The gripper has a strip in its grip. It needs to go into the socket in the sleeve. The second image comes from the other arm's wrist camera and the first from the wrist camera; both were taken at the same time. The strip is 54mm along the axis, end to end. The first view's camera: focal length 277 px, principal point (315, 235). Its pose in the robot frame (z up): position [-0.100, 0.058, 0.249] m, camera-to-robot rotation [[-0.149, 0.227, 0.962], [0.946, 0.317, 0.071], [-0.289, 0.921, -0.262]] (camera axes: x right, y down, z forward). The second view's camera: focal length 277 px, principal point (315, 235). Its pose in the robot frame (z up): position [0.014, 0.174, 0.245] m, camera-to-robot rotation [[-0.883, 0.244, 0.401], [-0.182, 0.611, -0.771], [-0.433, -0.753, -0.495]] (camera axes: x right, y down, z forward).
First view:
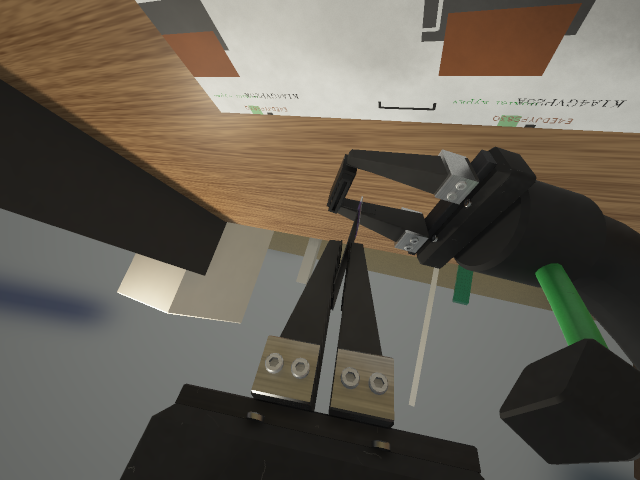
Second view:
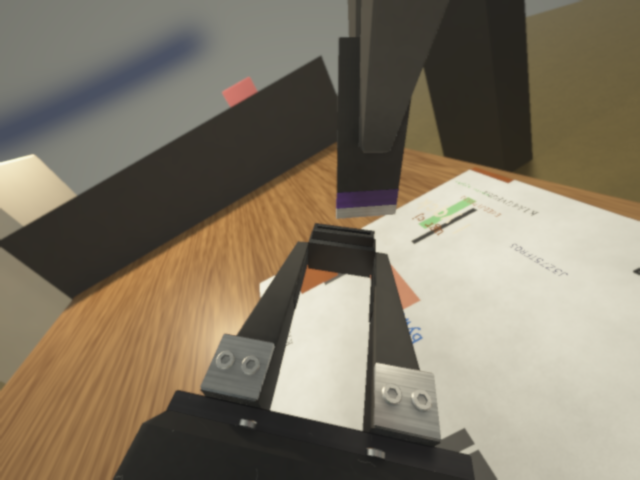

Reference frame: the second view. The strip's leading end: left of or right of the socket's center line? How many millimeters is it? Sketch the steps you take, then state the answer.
Leading end at (365, 216), socket at (343, 229)
Gap along the axis ≈ 16.3 mm
Pushed straight in, it lands at (360, 249)
Its miss has a component of 18.9 px right
Scale that way ≈ 2.4 px/mm
Offset = 18.9 / 2.4 = 7.9 mm
=> Right, 7.9 mm
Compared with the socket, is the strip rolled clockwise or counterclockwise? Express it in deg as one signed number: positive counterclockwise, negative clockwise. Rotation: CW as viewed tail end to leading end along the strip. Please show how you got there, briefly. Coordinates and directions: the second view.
Across its leading end, its midline runs from (336, 218) to (394, 214)
Matched to the socket, that would run from (336, 214) to (396, 218)
So it's rolled about 16° counterclockwise
=> 16
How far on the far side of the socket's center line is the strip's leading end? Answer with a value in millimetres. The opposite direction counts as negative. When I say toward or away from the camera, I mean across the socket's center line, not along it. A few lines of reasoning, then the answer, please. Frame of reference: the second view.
The second view: leading end at (365, 216), socket at (343, 229)
The first view: leading end at (360, 212), socket at (339, 197)
Let g be the gap along the axis, d the offset away from the second view's camera, and s the offset to the right in the second view
s ≈ 7.9 mm
In the second view it looks 5.9 mm out along the axis: 0.8 g + 0.6 d - 0.02 s = 5.9
In the first view it looks 12.7 mm across the axis (right is positive): -0.98 d + 0.18 s = 12.7
Solving: g = 16.2 mm, d = -11.5 mm
=> -11.5
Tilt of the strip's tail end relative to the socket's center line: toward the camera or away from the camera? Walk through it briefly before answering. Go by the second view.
If it were straight, the strip would be seen about 56° from end-on
It's seen about 63° from end-on
Its tail end leans 63 - 56 = 7° away from the camera, so its leading end points toward the camera
=> Away
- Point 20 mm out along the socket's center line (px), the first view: (334, 219)
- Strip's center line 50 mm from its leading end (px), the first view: (335, 290)
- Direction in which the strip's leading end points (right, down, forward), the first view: [0.31, -0.72, 0.63]
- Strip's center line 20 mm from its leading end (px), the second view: (370, 162)
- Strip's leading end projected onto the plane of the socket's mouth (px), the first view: (362, 193)
